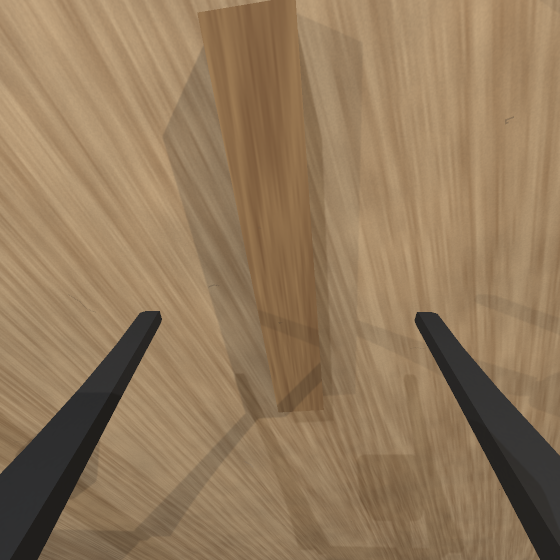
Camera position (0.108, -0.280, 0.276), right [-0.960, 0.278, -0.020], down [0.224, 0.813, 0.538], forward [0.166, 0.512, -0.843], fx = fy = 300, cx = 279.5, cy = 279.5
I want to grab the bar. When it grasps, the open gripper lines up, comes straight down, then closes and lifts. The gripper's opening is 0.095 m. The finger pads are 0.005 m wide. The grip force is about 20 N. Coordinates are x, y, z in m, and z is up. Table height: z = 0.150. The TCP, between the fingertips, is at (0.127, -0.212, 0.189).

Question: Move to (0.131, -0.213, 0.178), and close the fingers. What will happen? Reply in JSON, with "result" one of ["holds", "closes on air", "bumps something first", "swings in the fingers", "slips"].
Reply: {"result": "closes on air"}

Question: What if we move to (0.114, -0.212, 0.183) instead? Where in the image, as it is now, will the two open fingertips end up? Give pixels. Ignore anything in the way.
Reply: (196, 298) and (444, 298)

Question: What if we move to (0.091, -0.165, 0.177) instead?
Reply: (285, 358) and (492, 360)

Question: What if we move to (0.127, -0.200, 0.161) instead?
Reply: (193, 297) and (395, 297)

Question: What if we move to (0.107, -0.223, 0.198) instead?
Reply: (190, 294) and (490, 294)
